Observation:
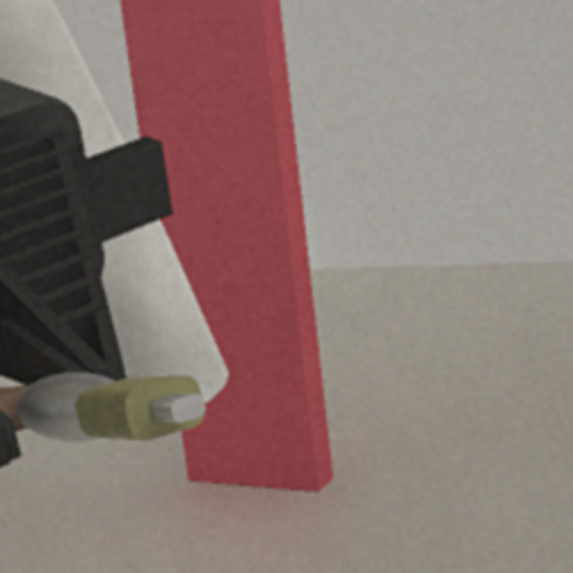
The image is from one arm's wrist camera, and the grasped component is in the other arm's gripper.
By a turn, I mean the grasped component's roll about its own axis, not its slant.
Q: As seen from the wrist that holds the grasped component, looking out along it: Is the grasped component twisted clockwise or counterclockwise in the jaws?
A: counterclockwise
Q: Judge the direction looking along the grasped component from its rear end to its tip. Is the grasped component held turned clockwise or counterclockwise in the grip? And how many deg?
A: counterclockwise, 9°
